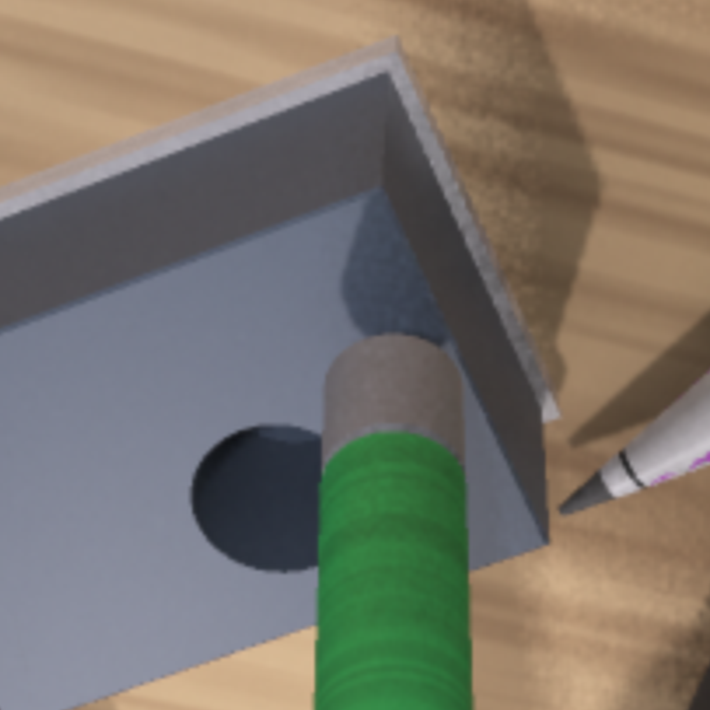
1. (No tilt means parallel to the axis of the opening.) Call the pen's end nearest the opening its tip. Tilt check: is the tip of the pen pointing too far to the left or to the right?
left

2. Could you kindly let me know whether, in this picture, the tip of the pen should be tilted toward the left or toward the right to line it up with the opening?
The tip should be tilted toward the right.

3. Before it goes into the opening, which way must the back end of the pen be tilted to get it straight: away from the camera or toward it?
The back end must be tilted 9° toward the camera.

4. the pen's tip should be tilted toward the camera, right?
no

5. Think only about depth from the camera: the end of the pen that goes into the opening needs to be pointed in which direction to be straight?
Away from the camera

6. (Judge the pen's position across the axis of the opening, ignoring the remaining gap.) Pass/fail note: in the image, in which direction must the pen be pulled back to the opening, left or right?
Left

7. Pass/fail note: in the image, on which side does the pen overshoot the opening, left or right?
Right

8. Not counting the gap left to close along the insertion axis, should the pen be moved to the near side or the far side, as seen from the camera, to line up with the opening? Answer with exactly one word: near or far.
far

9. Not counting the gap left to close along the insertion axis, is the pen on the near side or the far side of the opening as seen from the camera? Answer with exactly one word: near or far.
near

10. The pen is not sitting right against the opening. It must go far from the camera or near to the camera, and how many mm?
Far from the camera, by 14.9 mm.
